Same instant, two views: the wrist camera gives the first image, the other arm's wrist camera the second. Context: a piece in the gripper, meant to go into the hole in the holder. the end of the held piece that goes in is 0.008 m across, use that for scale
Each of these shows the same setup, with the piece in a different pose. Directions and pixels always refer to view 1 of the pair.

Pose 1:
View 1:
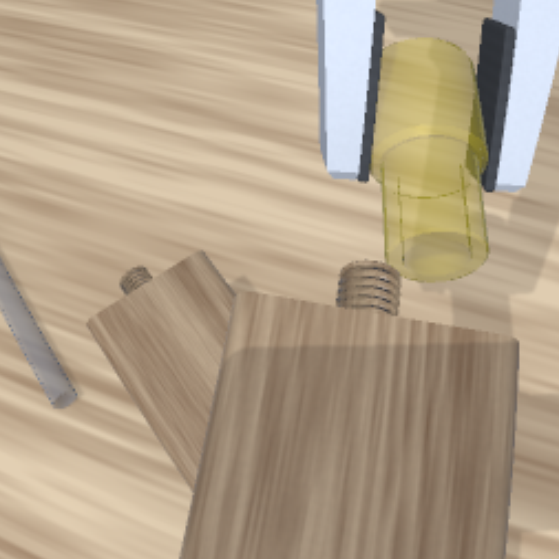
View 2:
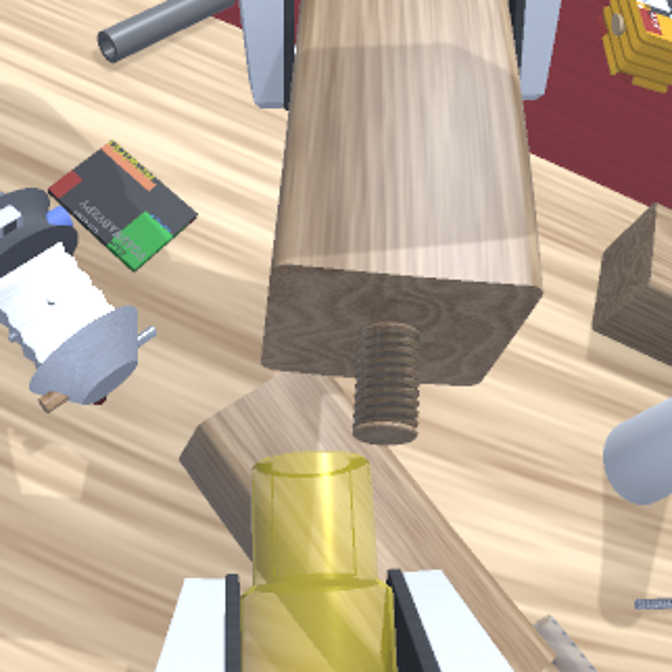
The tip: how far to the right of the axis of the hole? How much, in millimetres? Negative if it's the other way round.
-8.6
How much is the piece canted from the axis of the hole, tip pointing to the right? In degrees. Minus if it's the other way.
7

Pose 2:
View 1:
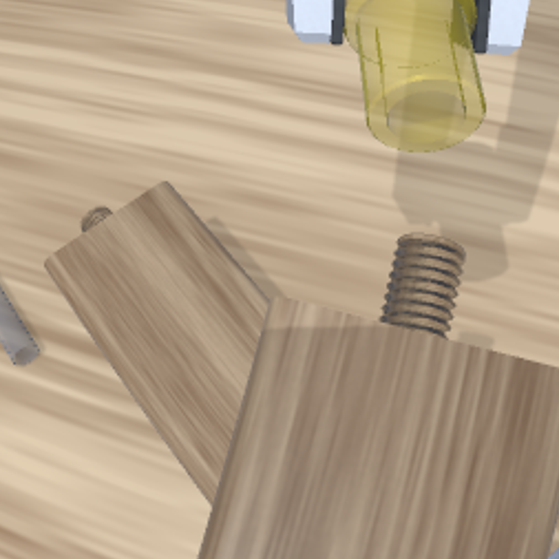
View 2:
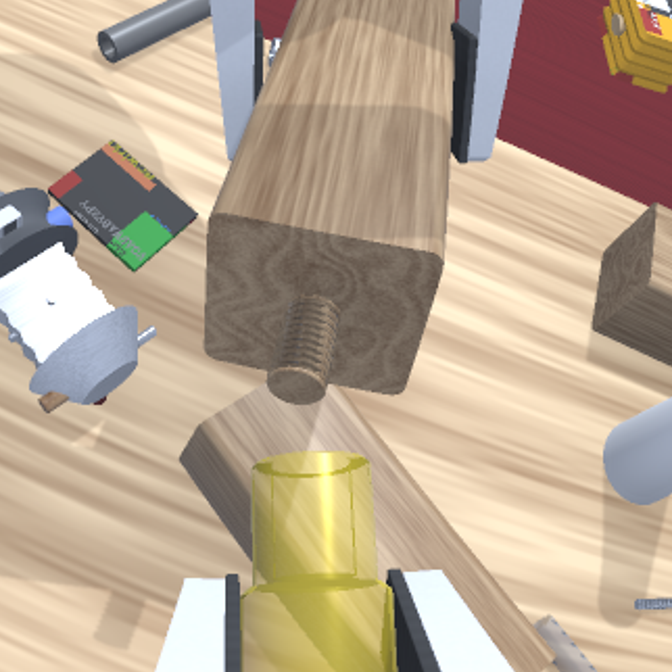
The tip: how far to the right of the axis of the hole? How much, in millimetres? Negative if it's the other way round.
-1.5
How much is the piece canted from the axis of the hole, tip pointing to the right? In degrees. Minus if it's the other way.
19
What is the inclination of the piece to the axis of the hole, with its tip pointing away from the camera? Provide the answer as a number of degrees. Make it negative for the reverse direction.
-11

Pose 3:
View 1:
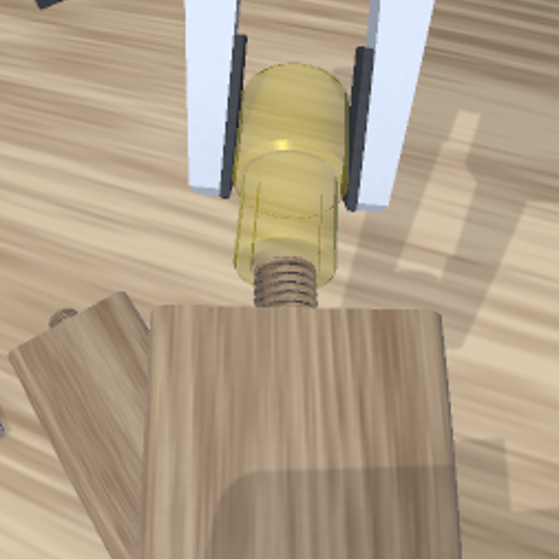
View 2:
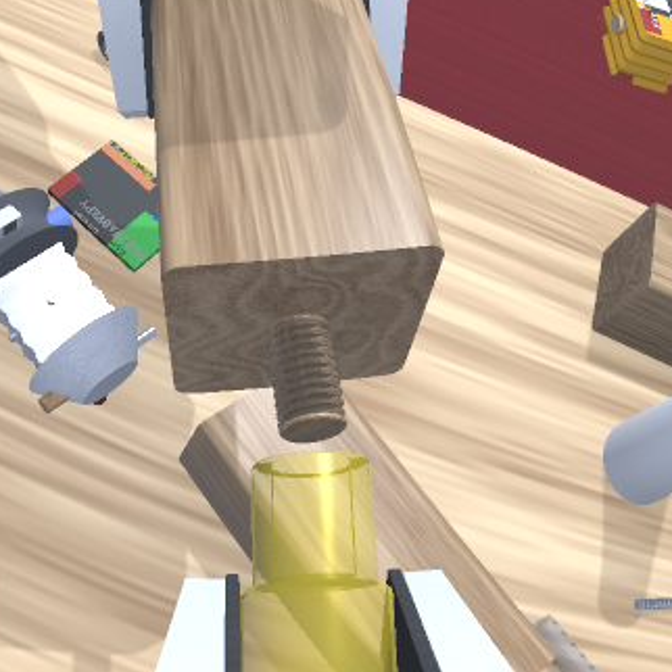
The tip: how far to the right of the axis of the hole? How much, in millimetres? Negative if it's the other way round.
0.0
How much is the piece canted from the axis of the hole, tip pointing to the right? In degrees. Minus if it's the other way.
-5
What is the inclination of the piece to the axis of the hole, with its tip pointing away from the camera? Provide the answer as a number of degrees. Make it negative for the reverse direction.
-6

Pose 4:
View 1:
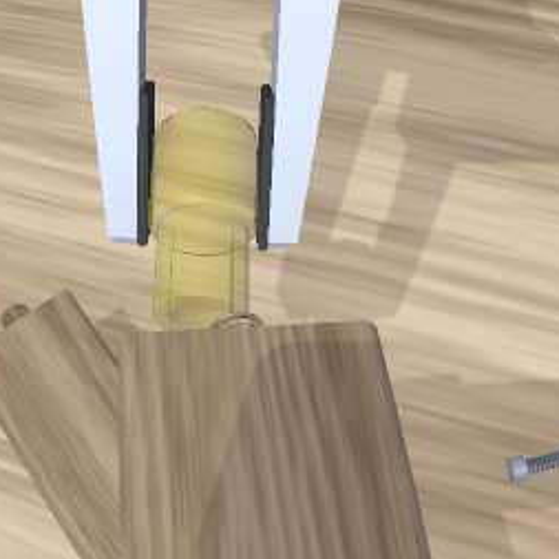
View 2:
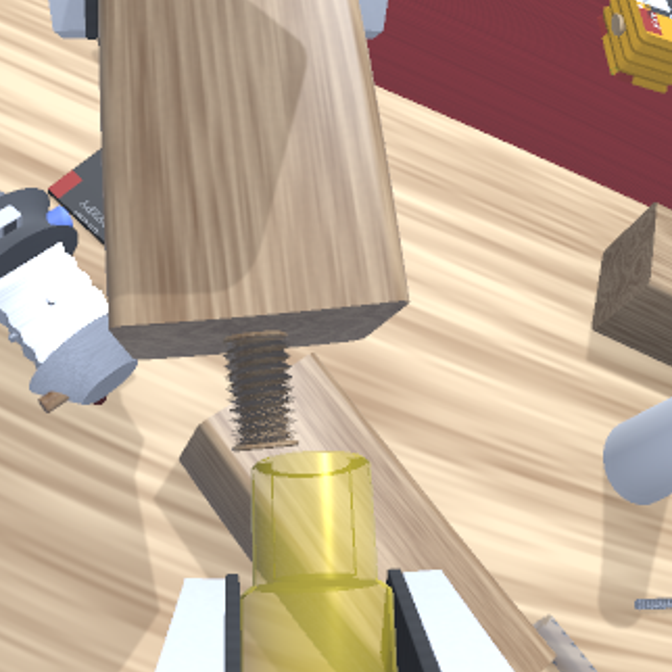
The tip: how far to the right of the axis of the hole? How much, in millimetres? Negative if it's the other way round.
5.1
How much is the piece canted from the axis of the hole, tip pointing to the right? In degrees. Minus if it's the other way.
-5
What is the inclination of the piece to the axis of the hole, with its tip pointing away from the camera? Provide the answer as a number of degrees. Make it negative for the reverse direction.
15

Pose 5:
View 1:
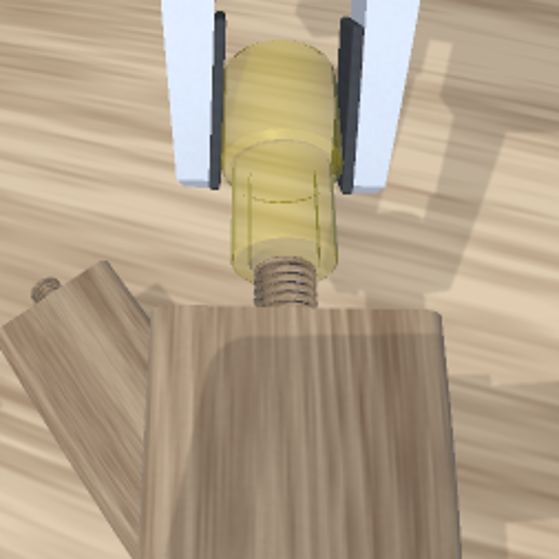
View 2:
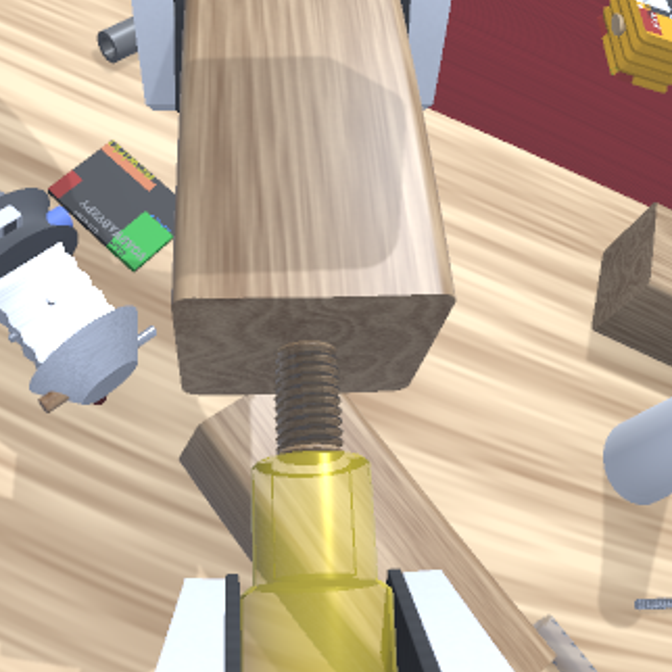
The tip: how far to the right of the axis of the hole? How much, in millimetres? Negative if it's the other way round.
0.0
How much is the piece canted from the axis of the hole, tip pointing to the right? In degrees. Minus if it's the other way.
0
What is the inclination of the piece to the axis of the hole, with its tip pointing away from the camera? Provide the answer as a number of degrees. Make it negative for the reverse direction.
0
